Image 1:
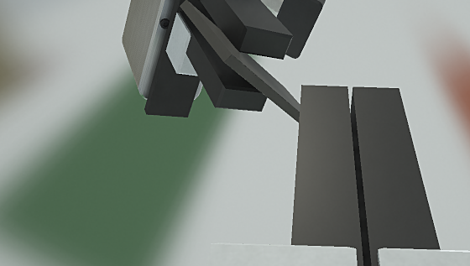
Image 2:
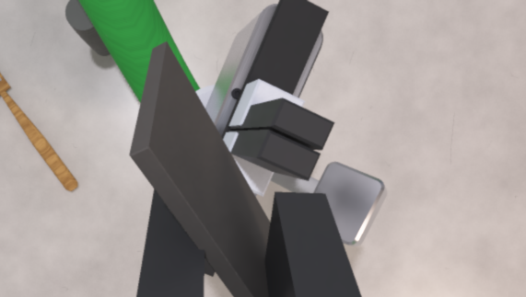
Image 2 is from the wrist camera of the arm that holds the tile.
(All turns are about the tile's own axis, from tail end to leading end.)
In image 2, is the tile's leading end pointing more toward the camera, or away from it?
away
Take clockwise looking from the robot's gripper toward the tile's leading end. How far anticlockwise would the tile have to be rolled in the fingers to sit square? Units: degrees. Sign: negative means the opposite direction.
-29
